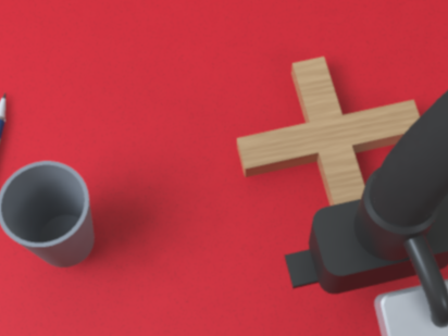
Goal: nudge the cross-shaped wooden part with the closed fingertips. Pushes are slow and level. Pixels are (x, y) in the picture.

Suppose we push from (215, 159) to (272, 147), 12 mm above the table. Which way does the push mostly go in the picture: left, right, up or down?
right

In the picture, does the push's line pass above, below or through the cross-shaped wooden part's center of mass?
Through it

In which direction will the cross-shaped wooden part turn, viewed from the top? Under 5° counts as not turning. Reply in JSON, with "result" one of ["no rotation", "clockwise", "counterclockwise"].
{"result": "no rotation"}
